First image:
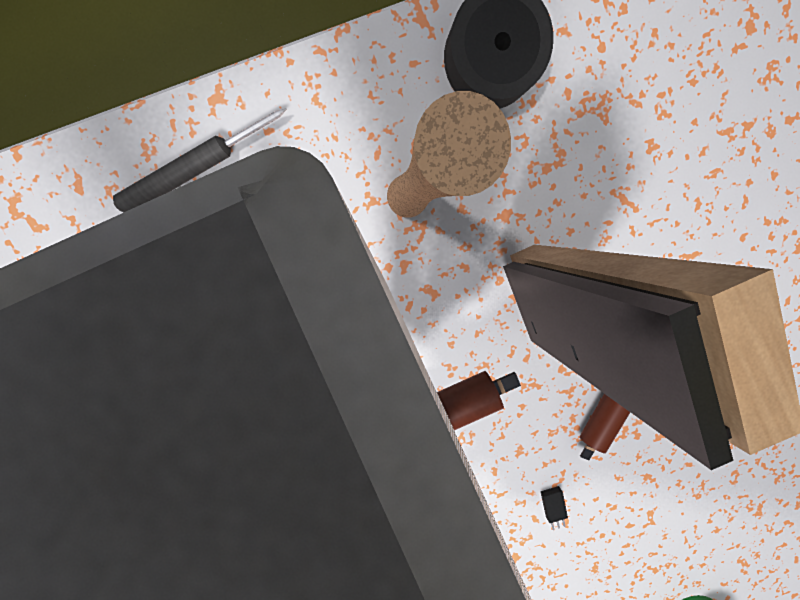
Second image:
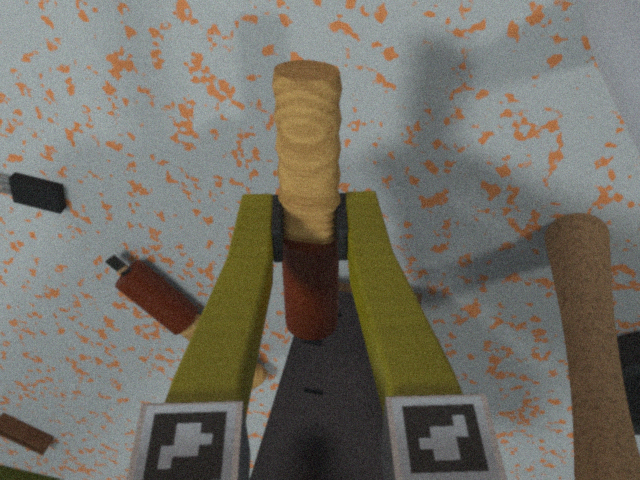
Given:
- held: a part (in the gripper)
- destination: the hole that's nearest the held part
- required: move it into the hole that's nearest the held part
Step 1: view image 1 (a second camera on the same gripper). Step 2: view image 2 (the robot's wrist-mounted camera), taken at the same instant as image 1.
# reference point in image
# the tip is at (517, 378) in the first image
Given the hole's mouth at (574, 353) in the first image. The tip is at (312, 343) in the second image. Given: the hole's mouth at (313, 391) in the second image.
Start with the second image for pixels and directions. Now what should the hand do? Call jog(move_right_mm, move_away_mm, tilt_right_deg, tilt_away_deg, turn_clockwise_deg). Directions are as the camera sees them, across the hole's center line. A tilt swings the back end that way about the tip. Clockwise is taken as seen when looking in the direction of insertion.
jog(0.1, 0.0, 0, 0, 0)
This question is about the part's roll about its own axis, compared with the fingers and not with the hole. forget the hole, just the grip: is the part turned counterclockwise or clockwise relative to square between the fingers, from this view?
clockwise
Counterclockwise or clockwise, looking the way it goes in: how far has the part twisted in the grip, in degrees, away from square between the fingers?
clockwise, 13 degrees
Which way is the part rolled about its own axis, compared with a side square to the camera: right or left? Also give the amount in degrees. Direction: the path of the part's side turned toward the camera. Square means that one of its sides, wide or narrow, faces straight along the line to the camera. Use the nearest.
13° left
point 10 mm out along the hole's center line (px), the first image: (549, 364)
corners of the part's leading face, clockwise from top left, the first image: (514, 371), (515, 372), (521, 385), (519, 384)
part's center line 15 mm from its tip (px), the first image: (479, 395)
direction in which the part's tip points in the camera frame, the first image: [0.91, -0.41, -0.02]
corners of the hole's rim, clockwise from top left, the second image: (304, 386), (324, 390), (322, 395), (302, 391)
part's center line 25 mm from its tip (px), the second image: (311, 279)
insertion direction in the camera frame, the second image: [0.00, 0.76, 0.65]
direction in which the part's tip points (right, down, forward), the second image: [0.01, 0.76, 0.65]
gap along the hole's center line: 22 mm
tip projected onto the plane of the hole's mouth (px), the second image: (313, 391)
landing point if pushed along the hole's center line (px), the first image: (574, 353)
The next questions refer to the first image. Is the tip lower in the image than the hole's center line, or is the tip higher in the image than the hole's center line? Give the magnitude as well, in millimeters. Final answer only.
0 mm
